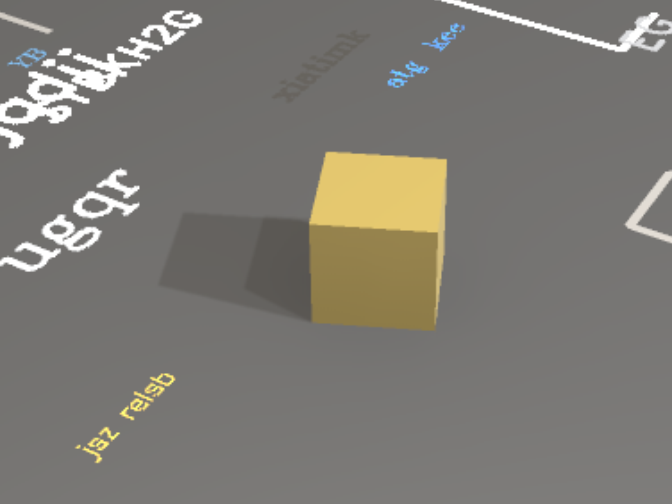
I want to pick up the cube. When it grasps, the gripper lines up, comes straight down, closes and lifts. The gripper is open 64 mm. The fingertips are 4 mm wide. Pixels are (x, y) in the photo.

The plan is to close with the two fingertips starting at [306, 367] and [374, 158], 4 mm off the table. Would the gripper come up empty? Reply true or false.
false
